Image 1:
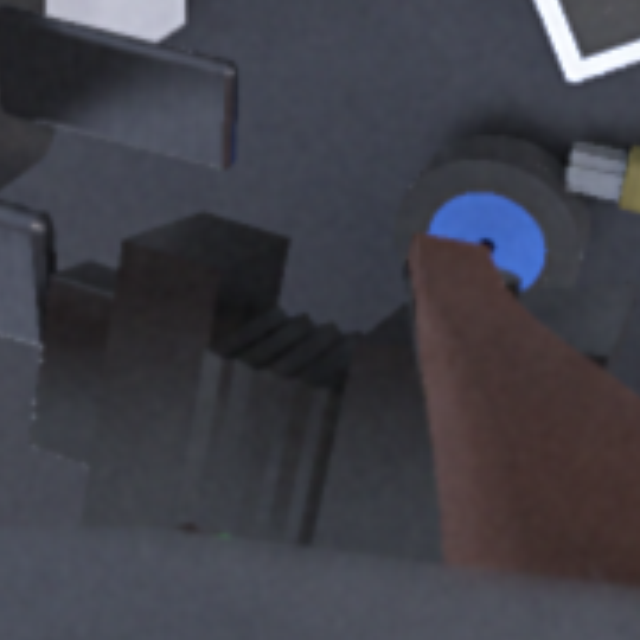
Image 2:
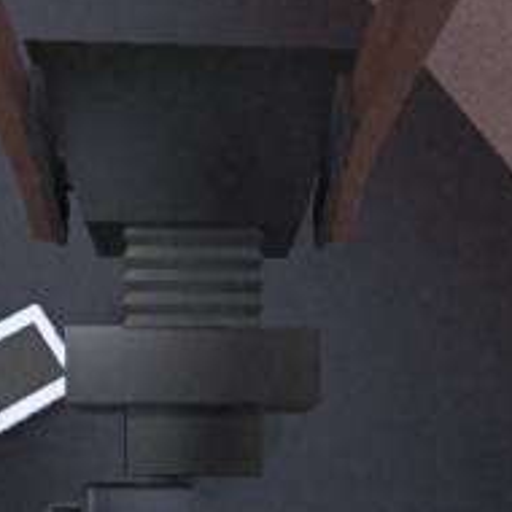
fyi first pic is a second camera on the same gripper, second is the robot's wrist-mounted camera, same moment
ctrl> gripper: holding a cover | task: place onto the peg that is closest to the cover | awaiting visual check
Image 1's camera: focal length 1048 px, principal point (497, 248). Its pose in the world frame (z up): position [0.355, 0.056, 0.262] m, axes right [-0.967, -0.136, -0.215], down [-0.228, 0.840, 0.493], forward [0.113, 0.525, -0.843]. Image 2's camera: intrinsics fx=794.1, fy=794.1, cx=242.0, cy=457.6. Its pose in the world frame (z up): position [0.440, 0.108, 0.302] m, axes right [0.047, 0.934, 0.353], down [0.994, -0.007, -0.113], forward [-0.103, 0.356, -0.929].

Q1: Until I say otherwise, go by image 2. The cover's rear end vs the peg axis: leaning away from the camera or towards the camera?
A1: Towards
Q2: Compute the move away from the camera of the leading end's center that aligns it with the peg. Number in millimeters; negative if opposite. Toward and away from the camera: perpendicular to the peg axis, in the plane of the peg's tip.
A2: -1.1
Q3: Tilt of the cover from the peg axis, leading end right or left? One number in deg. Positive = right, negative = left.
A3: -0.7
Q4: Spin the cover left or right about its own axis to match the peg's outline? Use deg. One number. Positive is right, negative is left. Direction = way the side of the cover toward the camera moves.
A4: 17.2
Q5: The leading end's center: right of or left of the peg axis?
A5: Right
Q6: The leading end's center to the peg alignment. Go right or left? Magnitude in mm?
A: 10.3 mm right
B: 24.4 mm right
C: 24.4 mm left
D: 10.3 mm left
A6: D
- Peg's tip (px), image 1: (53, 283)
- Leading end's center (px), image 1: (58, 352)
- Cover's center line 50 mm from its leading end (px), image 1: (394, 465)
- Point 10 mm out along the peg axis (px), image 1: (121, 302)
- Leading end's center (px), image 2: (194, 476)
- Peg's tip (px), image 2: (138, 483)
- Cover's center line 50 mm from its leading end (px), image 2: (193, 213)
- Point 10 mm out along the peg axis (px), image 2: (138, 430)
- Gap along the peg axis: 1.2 mm
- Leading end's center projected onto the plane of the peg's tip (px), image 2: (194, 483)
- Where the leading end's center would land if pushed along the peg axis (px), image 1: (50, 350)
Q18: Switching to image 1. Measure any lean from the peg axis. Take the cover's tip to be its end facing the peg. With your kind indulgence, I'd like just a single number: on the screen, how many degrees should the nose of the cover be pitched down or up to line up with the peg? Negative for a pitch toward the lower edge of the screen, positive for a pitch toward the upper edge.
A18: -2.6°
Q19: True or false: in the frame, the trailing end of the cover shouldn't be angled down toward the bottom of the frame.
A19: True
